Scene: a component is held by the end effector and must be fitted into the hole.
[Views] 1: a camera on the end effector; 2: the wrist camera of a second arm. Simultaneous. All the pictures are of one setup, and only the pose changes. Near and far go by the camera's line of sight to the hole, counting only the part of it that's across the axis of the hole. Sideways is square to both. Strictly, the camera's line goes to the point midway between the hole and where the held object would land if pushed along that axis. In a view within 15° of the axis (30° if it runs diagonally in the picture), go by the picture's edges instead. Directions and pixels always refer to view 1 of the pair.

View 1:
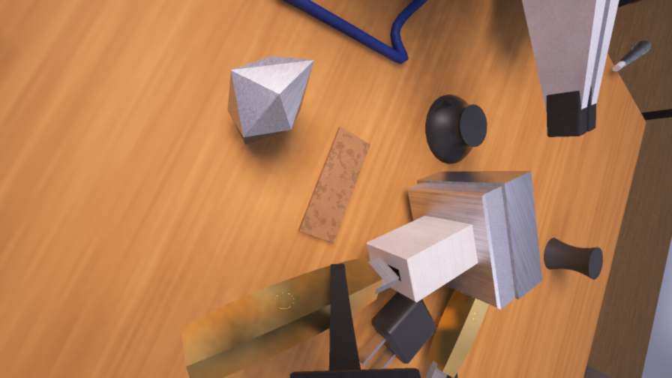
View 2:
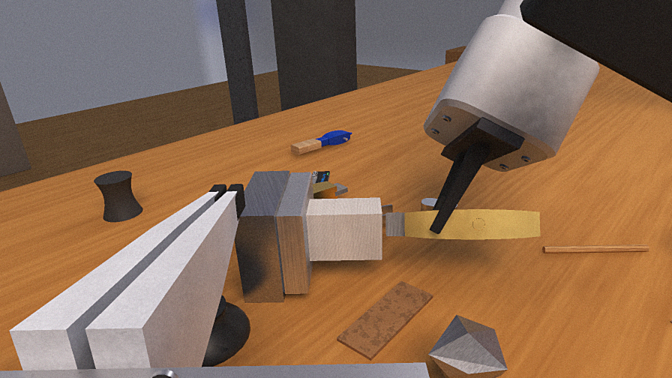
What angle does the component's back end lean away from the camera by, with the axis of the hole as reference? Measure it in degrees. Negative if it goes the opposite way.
-5
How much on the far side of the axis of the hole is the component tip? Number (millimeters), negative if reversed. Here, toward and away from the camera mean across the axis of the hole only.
-5
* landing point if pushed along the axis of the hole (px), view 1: (393, 267)
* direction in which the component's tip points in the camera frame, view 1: [0.85, -0.18, 0.49]

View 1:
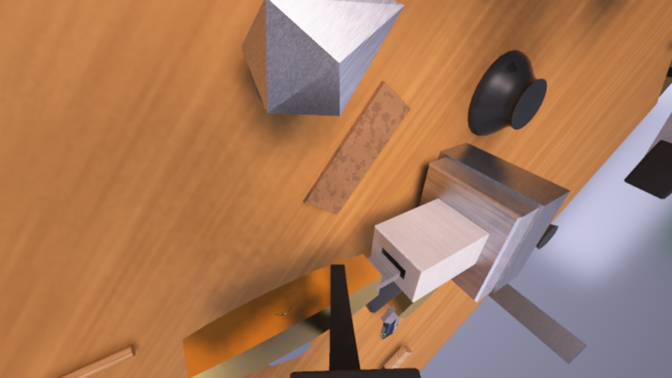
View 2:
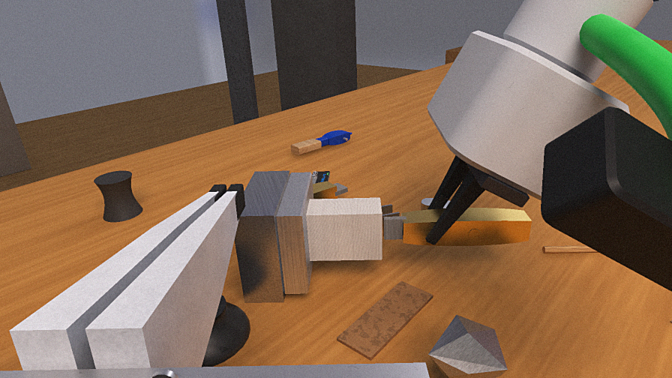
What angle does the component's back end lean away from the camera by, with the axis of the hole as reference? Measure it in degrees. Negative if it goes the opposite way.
0
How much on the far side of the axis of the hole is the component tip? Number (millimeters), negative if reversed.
0
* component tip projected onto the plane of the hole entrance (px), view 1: (392, 262)
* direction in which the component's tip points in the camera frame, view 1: [0.86, -0.28, 0.43]

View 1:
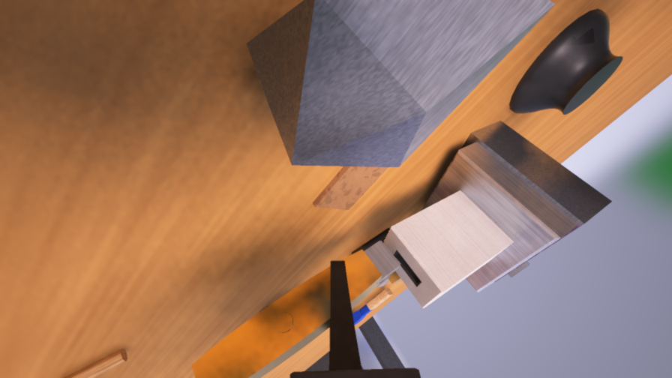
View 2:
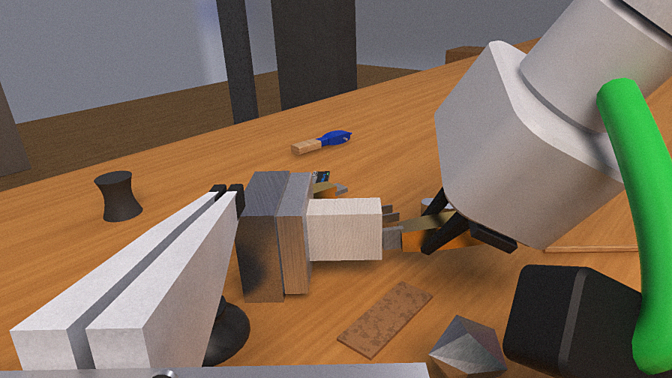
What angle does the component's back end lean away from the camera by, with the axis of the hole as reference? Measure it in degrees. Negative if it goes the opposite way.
+7
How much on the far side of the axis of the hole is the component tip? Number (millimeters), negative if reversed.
+4
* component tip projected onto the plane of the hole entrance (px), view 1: (391, 252)
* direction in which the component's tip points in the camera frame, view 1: [0.82, -0.47, 0.32]

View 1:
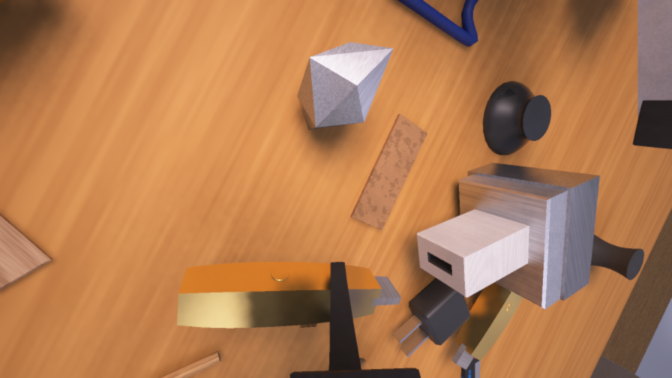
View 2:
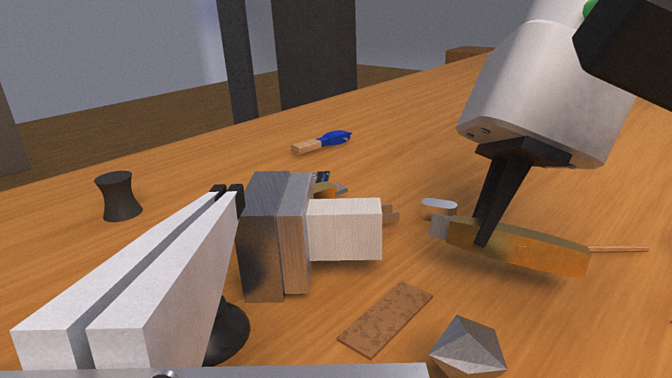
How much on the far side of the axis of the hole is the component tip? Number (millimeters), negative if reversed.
-2
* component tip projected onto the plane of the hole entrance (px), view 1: (442, 265)
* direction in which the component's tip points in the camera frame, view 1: [0.93, 0.10, 0.34]

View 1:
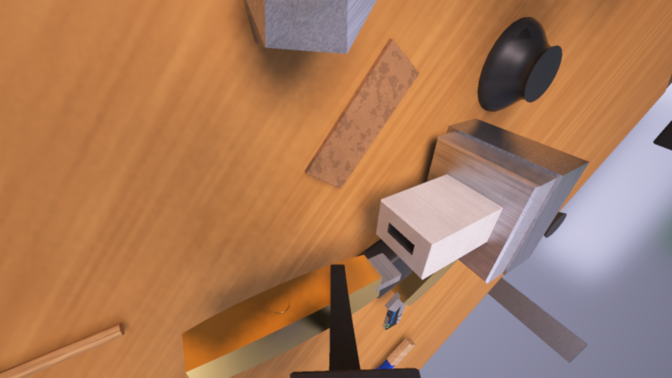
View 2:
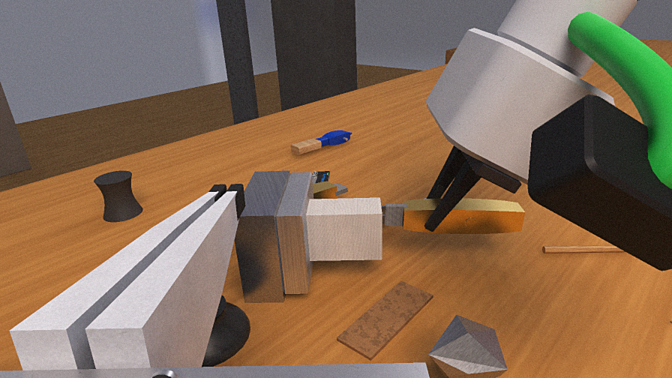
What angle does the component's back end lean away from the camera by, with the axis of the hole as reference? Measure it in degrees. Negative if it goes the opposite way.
+2
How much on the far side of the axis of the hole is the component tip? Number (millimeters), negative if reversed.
+11
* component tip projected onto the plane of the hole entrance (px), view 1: (396, 262)
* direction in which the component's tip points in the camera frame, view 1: [0.88, -0.27, 0.40]
